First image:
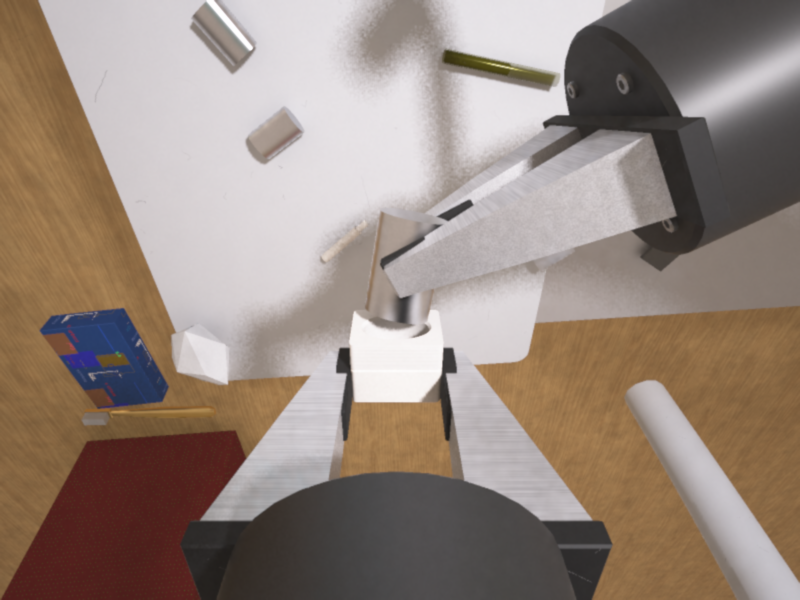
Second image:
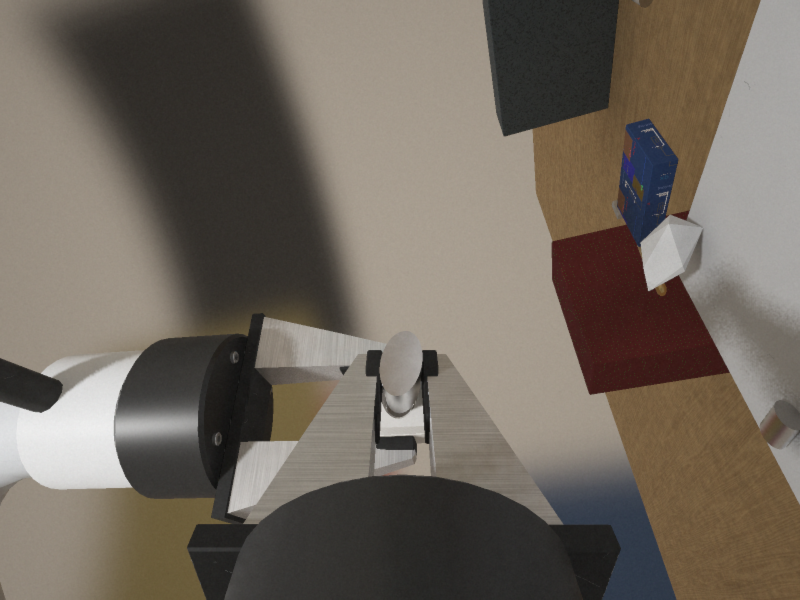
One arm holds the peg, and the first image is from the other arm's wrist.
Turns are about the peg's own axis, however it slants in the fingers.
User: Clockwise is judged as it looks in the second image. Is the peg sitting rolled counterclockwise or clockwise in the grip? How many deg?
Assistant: clockwise, 12°
